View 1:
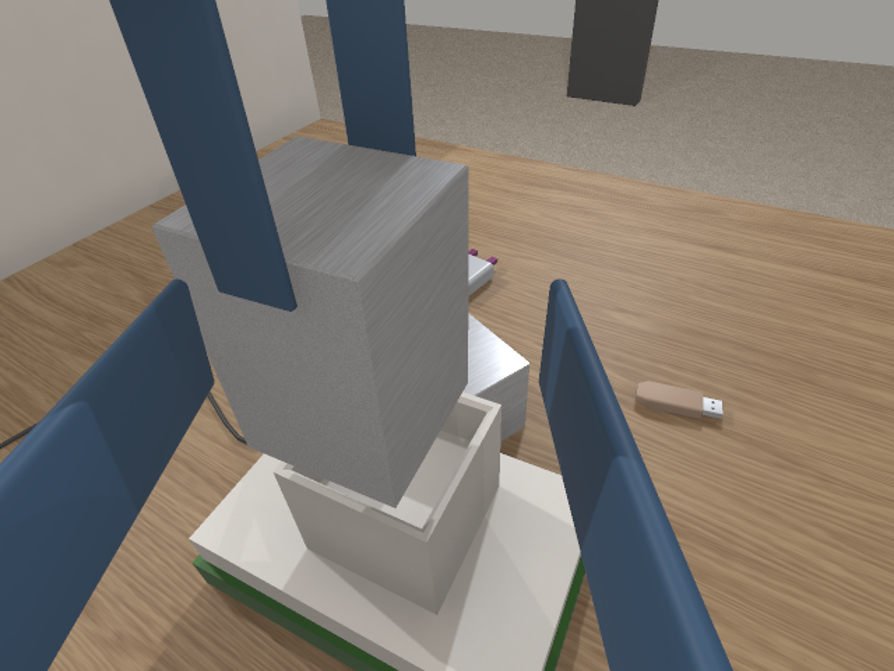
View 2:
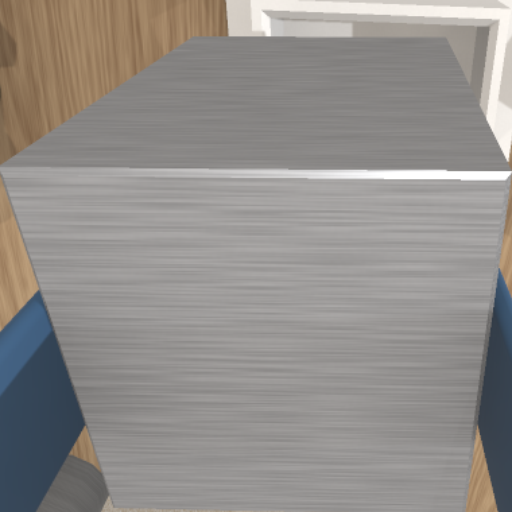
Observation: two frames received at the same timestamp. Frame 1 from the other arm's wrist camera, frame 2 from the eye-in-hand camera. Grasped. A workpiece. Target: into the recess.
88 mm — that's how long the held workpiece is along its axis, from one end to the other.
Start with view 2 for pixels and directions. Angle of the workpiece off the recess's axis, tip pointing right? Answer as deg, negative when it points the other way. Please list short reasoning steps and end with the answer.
Tip at (324, 159)
50 mm back along its center line: (302, 249)
If it were straight, that would be at (301, 243)
The difference has a component of 2.2 px right
At about 5.4 px/mm, that's 2.2 / 5.4 = 0.4 mm
Its back end leans asin(0.4 / 50) = 0° that way
Final answer: 0
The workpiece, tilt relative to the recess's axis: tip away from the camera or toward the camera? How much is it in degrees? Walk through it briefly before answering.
If it were straight, the workpiece would be seen about 18° from end-on
It's seen about 20° from end-on
Its back end leans 20 - 18 = 2° away from the camera, so its tip points toward the camera
Final answer: 2° toward
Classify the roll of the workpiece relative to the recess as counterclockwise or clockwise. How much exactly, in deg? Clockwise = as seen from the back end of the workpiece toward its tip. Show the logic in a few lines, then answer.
Across its tip, its midline runs from (214, 158) to (434, 160)
Matched to the recess, that would run from (213, 155) to (434, 164)
So it's rolled about 2° counterclockwise
Final answer: 2° counterclockwise
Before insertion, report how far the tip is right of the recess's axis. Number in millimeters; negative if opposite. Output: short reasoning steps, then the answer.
Tip at (324, 159), recess at (375, 135)
Gap along the axis ≈ 27.3 mm
Pushed straight in, it lands at (332, 130)
Its miss has a component of 43.2 px left
Scale that way ≈ 3.43 px/mm
Offset = 43.2 / 3.43 = 12.6 mm
Final answer: -12.6
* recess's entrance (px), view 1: (392, 436)
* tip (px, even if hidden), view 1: (364, 414)
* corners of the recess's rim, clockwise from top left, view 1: (370, 369), (487, 409), (421, 526), (289, 467)
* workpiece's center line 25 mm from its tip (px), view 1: (354, 365)
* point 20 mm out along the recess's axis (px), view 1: (386, 404)
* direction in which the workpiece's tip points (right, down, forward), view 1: [0.03, 0.75, 0.66]
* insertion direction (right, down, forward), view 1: [0.05, 0.75, 0.66]
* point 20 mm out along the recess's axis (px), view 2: (373, 156)
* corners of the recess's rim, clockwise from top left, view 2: (268, 18), (491, 27), (464, 232), (278, 224)
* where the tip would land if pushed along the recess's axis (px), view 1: (374, 459)
